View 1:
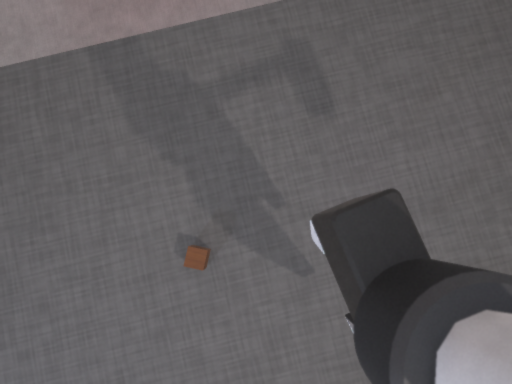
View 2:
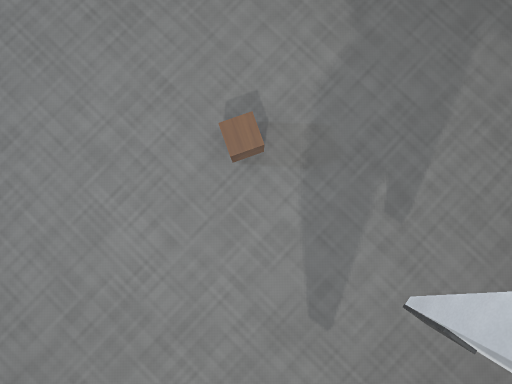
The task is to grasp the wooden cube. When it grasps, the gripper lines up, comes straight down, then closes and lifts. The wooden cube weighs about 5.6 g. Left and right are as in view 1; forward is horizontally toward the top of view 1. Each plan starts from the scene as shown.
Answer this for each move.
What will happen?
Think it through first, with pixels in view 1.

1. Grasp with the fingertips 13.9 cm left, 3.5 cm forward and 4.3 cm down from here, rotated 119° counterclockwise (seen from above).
Open fingertips: (175, 261) and (217, 210)
Their height above the table: 0.7 cm
Way in: clear.
The fingers overlap it by 1.4 cm from their tips.
They only catch its edge, so the first finger pushes it aside.
Answer: A finger catches its edge, and pushes it aside.

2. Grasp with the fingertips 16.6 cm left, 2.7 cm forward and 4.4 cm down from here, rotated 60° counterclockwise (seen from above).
Open fingertips: (140, 238) and (204, 247)
Their height above the table: 0.6 cm
Way in: a finger hits the wooden cube at (201, 255).
Answer: A finger hits the wooden cube on the way in.

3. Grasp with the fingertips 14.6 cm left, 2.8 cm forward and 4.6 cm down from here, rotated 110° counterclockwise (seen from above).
Open fingertips: (167, 264) and (215, 220)
Their height above the table: 0.4 cm
Way in: clear.
The fingers overlap it by 1.7 cm from their tips.
They meet a corner or a slope.
That's too steep for friction to hold.
Answer: It slips out as the fingers close.

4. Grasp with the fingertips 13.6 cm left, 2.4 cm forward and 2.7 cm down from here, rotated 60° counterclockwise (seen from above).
Open fingertips: (162, 242) and (230, 251)
Their height above the table: 2.3 cm
Way in: clear.
Between the pads: nothing. They close 0.2 cm short of it.
Answer: The fingers miss it, and close on air.

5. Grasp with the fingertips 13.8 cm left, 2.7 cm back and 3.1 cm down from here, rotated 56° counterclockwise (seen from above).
Open fingertips: (161, 289) and (228, 303)
Their height above the table: 1.9 cm
Way in: clear.
Between the pads: nothing. They close 2.1 cm to the side of it.
Answer: The fingers miss it, and close on air.
